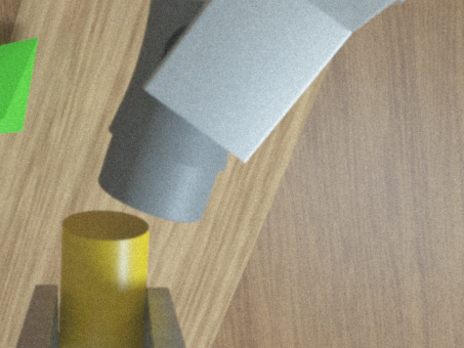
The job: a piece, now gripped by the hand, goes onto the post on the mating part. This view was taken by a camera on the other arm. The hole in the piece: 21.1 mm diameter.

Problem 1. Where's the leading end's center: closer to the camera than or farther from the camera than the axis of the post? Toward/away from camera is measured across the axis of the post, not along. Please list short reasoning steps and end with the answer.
Leading end at [149, 197], post at [105, 224]
Gap along the axis ≈ 7.4 mm
Pushed straight on, it lands at [147, 230]
Its miss has a component of 4.0 px closer to the camera
Scale that way ≈ 1.6 px/mm
Offset = 4.0 / 1.6 = 2.5 mm
=> closer

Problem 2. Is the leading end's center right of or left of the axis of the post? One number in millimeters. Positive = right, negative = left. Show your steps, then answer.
Leading end at [149, 197], post at [105, 224]
Gap along the axis ≈ 7.4 mm
Pushed straight on, it lands at [147, 230]
Its miss has a component of 42.4 px right
Scale that way ≈ 4.54 px/mm
Offset = 42.4 / 4.54 = 9.3 mm
=> 9.3

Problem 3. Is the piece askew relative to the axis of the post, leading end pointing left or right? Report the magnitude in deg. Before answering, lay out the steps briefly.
Leading end at [149, 197]
10 mm back along its center line: [163, 154]
If it were straight, that would be at [151, 152]
The difference has a component of 12.6 px right
At about 4.69 px/mm, that's 12.6 / 4.69 = 2.7 mm
Its rear end leans asin(2.7 / 10) = 16° that way, so its leading end points left
=> 16° left
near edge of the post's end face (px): [102, 240]
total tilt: 16°
